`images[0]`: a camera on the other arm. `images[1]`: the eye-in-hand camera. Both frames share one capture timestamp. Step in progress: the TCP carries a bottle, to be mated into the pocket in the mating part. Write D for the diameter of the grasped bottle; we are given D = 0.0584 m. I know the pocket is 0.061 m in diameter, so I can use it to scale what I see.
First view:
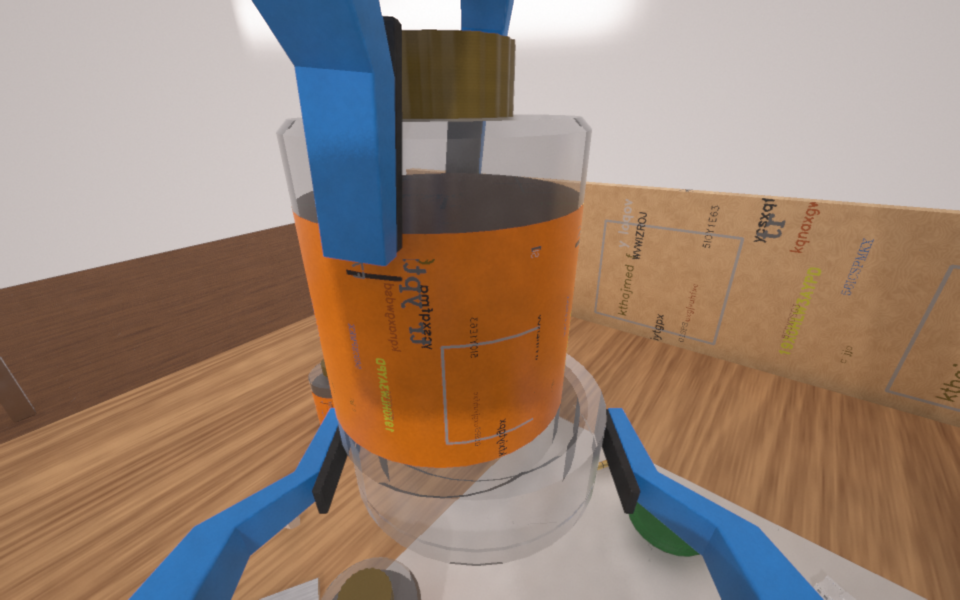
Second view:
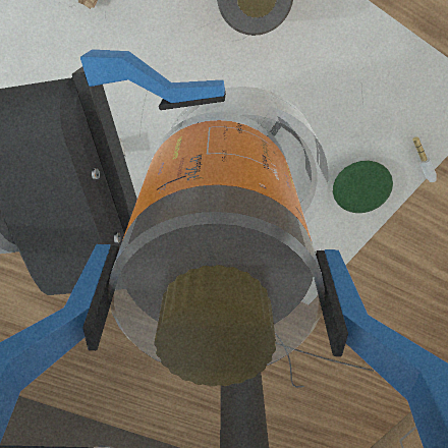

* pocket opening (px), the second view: (242, 184)
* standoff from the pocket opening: 1 mm
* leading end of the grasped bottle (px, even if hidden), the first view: (451, 410)
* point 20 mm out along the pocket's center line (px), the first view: (476, 332)
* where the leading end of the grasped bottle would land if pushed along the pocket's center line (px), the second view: (219, 173)
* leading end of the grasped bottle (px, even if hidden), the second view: (219, 174)
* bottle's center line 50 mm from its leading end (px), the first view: (443, 234)
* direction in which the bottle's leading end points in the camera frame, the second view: [0.01, -0.43, 0.90]
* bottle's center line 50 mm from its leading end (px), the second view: (217, 250)
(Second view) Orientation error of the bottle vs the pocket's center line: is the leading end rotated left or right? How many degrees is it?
right, 1°
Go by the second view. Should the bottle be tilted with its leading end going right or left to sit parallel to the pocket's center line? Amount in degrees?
left, 1°
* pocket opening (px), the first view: (476, 390)
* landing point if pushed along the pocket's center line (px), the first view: (451, 411)
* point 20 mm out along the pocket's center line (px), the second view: (245, 210)
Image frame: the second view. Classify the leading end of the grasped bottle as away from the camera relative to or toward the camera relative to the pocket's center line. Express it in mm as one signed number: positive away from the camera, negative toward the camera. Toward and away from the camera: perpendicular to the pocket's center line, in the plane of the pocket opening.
-6
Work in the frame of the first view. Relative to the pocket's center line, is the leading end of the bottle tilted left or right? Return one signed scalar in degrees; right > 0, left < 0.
0
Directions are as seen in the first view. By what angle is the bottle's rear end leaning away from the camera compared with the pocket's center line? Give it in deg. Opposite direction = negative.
-1
